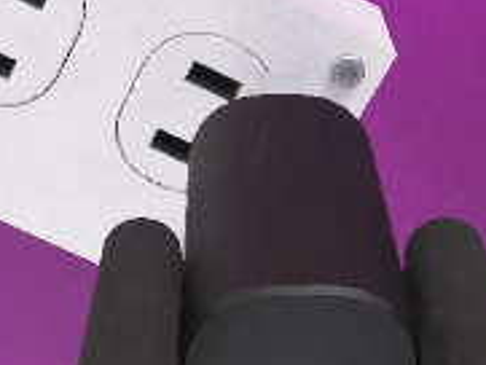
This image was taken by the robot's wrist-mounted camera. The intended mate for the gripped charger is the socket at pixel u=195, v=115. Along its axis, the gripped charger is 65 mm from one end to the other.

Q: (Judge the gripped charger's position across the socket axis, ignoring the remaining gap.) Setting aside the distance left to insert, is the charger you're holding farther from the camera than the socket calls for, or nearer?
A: Nearer
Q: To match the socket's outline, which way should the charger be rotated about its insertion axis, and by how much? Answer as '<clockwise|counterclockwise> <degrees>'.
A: clockwise 27
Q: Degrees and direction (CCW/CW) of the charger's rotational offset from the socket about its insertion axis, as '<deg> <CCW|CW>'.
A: 27 CCW
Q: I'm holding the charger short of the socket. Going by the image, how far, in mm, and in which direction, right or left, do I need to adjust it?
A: 12.5 mm, left
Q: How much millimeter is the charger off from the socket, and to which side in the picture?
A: 12.5 mm to the right
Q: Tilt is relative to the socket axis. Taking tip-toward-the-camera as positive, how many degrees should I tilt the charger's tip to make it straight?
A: -4 degrees
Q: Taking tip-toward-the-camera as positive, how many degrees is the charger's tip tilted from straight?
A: 4 degrees
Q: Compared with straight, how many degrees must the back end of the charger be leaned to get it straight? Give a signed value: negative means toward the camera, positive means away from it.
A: -4°
